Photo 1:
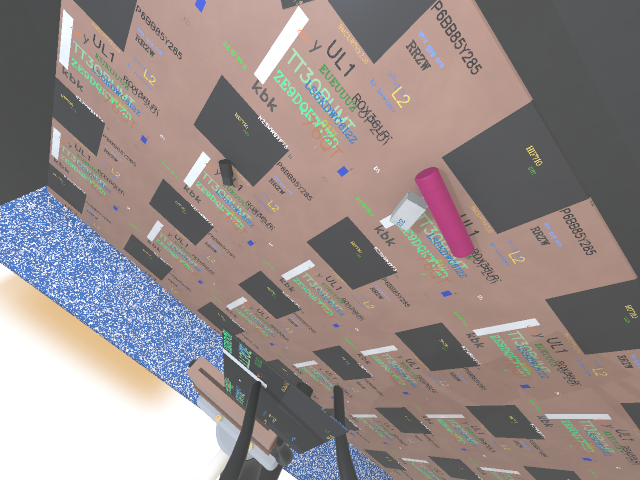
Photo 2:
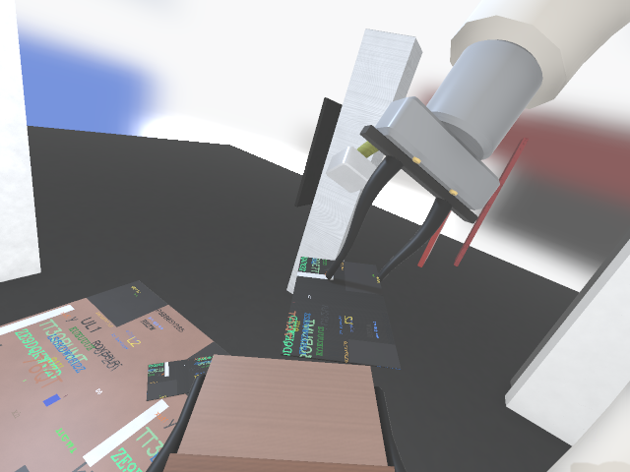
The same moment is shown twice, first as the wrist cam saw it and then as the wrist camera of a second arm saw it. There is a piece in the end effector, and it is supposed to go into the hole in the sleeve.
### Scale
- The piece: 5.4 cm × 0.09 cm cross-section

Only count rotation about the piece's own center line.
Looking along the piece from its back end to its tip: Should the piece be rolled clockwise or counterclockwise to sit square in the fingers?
counterclockwise
